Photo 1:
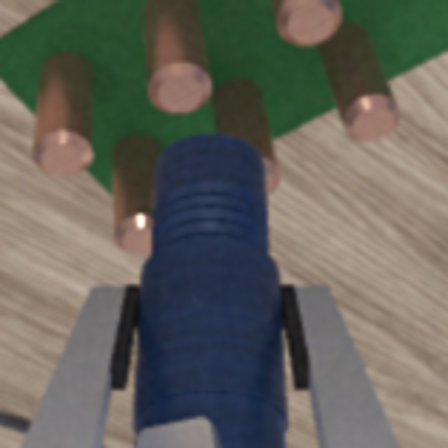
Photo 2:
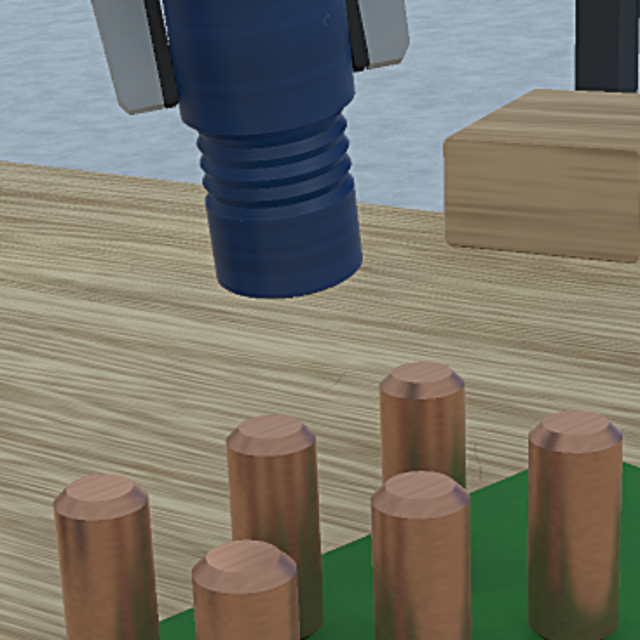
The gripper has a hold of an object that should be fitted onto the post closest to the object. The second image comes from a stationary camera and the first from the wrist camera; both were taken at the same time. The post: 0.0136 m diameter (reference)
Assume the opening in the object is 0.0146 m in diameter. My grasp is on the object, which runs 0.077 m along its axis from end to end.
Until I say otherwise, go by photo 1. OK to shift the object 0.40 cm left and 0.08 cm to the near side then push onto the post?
Not yet. Swing the object's rear end 6 deg right and 5 deg to the near side, pivoting on its leading end. Then make that move, and slide it straight on.

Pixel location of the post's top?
(180, 94)

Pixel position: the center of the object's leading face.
(210, 171)

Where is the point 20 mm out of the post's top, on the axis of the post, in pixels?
(187, 156)

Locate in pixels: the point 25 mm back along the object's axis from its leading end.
(210, 279)

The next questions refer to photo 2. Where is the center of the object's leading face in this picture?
(289, 268)

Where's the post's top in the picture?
(270, 426)

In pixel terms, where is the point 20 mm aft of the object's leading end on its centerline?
(272, 137)

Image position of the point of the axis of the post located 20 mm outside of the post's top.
(263, 298)

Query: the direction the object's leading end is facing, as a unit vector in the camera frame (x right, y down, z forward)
[0.15, 0.86, 0.49]

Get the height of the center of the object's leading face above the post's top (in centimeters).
2.43 cm

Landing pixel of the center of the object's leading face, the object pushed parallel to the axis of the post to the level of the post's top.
(297, 424)

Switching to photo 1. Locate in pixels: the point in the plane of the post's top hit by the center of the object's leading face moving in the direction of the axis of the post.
(199, 94)
